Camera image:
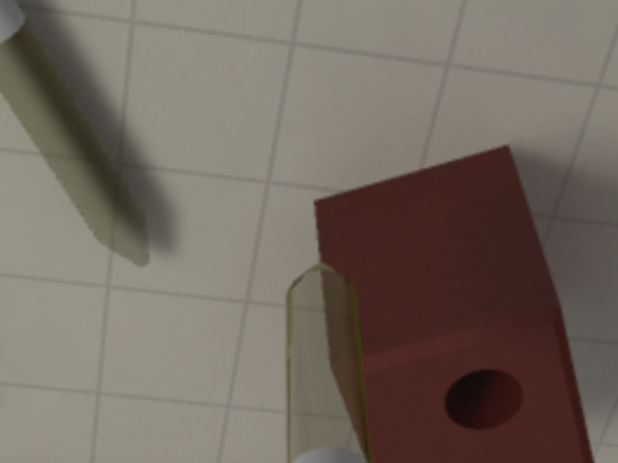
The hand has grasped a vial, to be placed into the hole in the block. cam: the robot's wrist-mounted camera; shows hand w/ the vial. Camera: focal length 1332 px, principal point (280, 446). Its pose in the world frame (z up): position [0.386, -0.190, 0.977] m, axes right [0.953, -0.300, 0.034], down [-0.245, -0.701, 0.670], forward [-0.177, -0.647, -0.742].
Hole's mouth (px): (483, 400)
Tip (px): (319, 270)
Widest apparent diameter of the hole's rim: 80 px
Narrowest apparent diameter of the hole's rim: 59 px
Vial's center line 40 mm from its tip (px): (327, 435)
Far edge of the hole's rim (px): (487, 429)
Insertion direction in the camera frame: [-0.03, -0.67, 0.74]
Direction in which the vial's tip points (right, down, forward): [0.00, -0.59, 0.81]
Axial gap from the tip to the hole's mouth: 3.0 mm
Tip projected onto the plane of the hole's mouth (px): (318, 258)
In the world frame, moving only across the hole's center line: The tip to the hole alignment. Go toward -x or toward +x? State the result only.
+x
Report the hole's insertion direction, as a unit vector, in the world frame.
[0.00, 0.00, -1.00]
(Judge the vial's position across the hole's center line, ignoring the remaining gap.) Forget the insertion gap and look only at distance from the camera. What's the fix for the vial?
Move it away from the camera.
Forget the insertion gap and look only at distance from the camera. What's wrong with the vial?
Too close to the camera.
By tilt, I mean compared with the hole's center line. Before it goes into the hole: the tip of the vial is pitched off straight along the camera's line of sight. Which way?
Away from the lens
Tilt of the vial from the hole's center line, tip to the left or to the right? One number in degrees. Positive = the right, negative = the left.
0.8
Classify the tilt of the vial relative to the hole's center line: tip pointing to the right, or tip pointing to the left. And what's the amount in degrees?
Right, 0.8 degrees
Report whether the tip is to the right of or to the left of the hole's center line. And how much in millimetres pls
Left, 20.8 mm
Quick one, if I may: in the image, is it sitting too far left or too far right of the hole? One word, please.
left
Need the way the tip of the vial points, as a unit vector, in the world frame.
[0.00, -0.11, -0.99]
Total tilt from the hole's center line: 6.0 degrees
